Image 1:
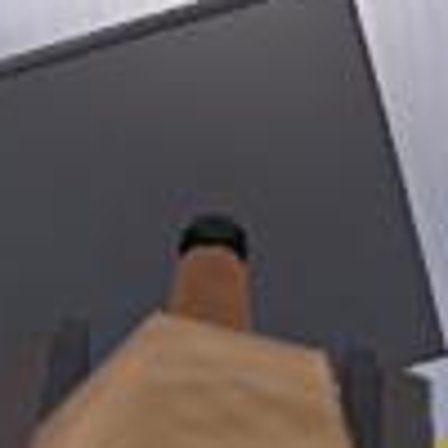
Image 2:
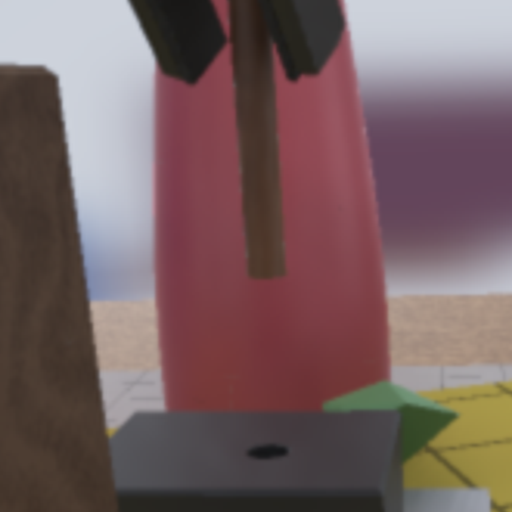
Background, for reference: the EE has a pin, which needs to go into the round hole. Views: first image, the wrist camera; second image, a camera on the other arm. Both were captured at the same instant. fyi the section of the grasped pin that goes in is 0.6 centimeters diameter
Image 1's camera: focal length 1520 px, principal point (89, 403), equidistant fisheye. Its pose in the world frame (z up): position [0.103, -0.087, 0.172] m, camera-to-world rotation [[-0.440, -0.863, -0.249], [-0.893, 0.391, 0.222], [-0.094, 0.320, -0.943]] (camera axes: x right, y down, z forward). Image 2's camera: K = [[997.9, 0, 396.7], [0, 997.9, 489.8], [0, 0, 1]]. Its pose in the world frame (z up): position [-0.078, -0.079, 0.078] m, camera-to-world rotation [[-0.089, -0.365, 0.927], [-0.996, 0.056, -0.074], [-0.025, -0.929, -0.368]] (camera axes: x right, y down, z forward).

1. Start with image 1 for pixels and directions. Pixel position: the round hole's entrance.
(214, 250)

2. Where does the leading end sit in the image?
(210, 281)

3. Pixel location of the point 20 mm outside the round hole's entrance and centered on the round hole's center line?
(210, 302)

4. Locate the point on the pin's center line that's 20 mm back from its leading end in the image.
(208, 354)

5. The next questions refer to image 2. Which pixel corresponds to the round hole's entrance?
(268, 451)

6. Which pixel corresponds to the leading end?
(267, 275)

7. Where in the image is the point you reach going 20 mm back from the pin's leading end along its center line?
(257, 136)

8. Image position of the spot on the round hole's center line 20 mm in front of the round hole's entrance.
(258, 327)

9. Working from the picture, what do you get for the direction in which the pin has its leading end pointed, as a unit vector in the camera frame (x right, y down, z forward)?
[0.02, 0.93, 0.37]

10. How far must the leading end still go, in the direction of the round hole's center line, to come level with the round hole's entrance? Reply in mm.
27.2 mm

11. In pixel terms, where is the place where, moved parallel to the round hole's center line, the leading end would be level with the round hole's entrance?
(279, 444)

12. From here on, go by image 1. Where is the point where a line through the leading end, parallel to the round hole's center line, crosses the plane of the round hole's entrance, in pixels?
(215, 213)

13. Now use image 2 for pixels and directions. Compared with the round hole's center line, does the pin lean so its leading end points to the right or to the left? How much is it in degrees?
0°

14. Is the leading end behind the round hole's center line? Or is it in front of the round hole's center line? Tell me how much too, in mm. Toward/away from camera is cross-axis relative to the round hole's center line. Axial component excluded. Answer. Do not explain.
3.2 mm behind

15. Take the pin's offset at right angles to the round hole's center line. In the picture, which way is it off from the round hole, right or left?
right

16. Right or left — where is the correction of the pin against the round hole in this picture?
Left
